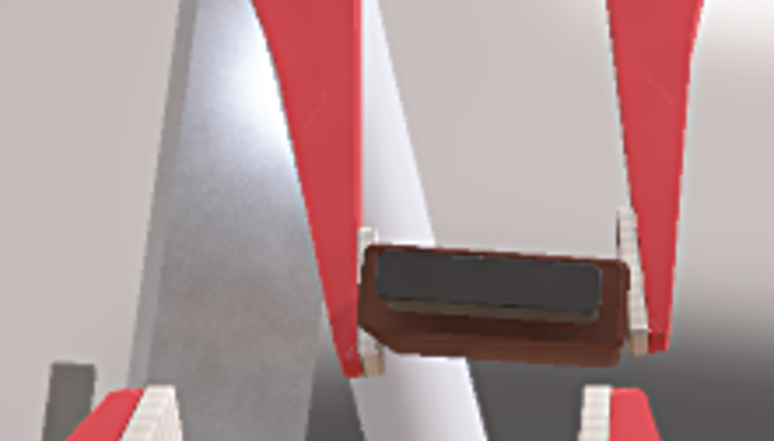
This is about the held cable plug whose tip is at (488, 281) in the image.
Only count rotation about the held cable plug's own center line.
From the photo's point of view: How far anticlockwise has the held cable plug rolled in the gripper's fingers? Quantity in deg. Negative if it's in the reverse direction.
-9

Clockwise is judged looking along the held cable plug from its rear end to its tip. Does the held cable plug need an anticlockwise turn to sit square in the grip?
no

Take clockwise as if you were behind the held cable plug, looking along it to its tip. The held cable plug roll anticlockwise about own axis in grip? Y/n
yes

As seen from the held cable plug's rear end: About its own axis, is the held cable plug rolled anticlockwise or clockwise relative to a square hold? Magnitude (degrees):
anticlockwise, 9°
